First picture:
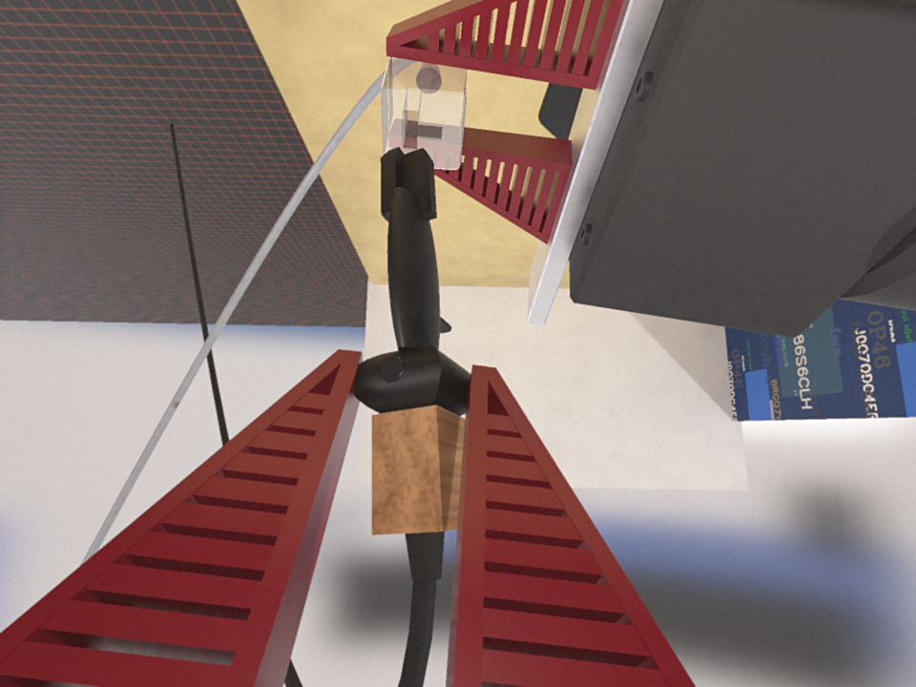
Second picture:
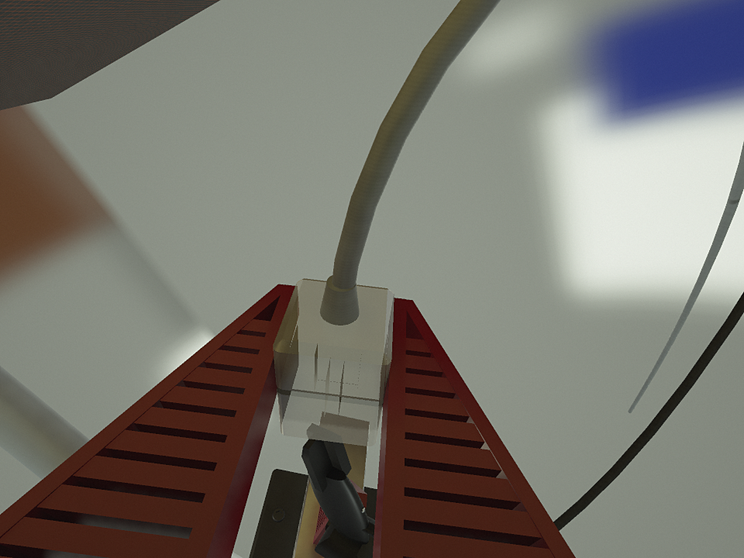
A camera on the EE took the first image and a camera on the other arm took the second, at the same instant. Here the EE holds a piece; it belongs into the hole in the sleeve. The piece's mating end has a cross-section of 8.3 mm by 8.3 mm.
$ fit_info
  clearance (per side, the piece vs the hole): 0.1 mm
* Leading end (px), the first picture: (410, 155)
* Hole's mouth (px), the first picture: (422, 131)
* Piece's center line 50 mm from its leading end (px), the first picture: (420, 419)
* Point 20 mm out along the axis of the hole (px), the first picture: (415, 186)
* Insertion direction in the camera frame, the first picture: [0.03, -0.79, 0.61]
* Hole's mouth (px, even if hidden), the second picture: (334, 400)
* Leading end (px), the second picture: (314, 437)
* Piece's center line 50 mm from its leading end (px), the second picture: (357, 550)
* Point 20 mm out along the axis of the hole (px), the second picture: (331, 452)
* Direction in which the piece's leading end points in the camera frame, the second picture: [-0.19, -0.86, -0.48]
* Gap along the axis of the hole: 16.6 mm
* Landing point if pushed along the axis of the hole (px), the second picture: (314, 392)
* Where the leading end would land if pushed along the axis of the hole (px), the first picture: (417, 111)
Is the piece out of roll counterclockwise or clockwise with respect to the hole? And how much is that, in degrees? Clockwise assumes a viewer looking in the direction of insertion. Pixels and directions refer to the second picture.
Counterclockwise, 27 degrees
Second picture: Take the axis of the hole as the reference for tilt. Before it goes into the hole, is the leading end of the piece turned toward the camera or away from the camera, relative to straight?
away
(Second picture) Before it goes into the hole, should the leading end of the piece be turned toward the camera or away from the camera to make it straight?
toward
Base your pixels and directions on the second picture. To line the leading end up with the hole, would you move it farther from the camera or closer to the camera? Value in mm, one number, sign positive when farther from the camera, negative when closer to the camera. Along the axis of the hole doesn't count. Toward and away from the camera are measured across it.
-1.9
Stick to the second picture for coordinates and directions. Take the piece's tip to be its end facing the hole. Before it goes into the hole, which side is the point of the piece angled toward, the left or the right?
It's angled toward the left.
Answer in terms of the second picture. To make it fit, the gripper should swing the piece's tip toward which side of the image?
Right
